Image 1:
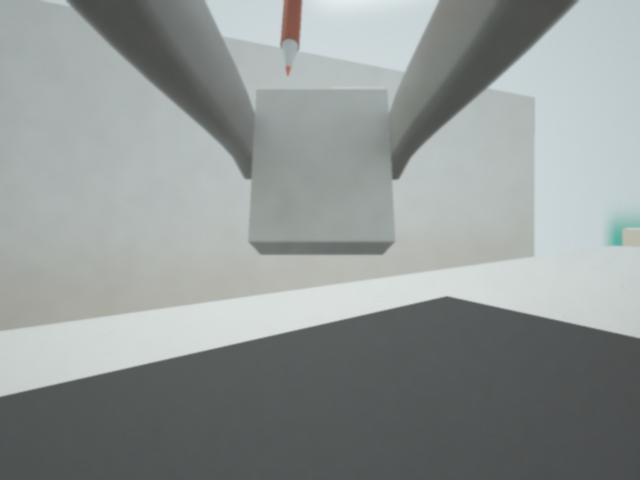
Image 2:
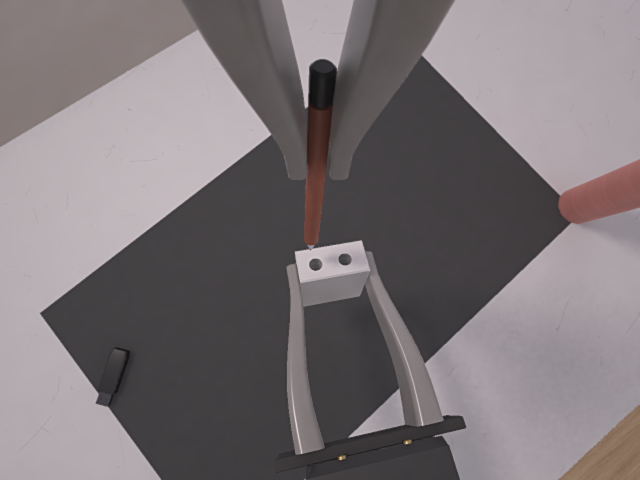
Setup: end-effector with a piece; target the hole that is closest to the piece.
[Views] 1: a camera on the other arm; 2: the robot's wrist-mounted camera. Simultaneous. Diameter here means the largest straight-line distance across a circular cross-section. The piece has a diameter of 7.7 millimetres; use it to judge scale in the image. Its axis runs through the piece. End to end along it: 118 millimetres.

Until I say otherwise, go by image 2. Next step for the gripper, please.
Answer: Swing the piece's tail end 2° left, pivoting on its leading end. Shift the piece 3.1 mm right and 3.0 mm to the near side. Then slide it straight in.
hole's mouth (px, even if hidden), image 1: [292, 104]
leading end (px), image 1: [287, 75]
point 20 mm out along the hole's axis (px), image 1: [293, 58]
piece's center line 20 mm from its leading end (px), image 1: [290, 32]
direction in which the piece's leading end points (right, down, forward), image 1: [-0.04, 0.97, -0.23]
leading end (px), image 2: [310, 249]
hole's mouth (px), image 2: [315, 264]
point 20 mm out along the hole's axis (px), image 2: [315, 251]
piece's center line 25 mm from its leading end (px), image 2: [311, 229]
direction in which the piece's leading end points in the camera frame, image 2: [-0.05, 0.45, 0.89]
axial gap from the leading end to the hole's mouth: 15.3 mm
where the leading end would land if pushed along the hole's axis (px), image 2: [310, 260]
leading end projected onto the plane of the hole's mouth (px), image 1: [286, 110]
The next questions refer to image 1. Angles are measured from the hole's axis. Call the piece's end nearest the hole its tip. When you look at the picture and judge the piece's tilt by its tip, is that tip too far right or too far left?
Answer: The tip is too far left.
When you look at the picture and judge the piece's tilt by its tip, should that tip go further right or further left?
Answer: The tip should go further right.
